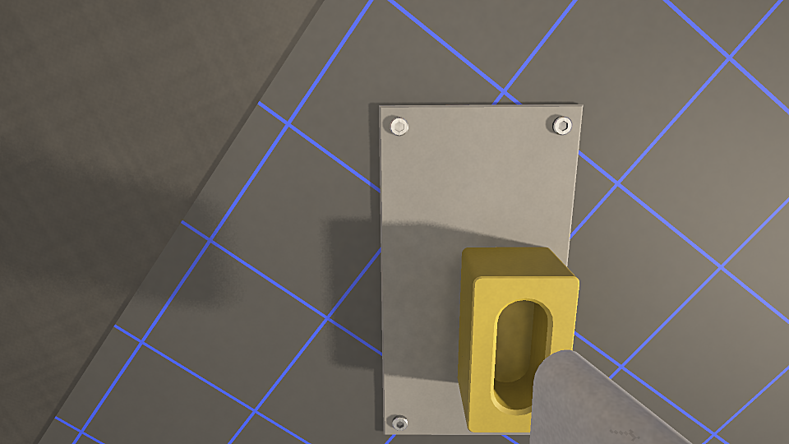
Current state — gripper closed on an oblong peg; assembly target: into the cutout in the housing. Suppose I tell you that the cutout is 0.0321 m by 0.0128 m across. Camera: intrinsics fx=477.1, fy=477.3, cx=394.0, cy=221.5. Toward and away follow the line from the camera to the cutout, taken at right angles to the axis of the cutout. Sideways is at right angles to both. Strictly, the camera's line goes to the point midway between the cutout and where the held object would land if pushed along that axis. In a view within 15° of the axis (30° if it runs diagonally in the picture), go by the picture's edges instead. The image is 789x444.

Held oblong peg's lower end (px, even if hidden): [552, 415]
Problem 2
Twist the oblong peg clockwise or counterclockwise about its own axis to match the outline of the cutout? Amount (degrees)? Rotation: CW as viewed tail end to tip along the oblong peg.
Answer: 1 degree clockwise
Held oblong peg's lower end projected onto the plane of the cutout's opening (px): [519, 344]
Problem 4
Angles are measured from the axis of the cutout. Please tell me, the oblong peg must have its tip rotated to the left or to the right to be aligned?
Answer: To the right.
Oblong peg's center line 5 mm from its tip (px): [568, 431]
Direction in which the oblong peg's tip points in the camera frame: [-0.30, -0.26, 0.92]
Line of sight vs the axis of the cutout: 34 degrees
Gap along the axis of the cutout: 27 mm
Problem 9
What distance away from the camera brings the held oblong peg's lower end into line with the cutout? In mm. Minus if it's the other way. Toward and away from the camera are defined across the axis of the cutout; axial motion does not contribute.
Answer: +4
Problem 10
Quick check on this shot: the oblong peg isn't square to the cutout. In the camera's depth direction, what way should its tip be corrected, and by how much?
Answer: Away from the camera, 8°
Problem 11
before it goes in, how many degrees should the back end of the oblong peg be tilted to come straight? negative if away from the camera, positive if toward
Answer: +8°
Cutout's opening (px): [521, 359]
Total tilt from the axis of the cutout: 18 degrees
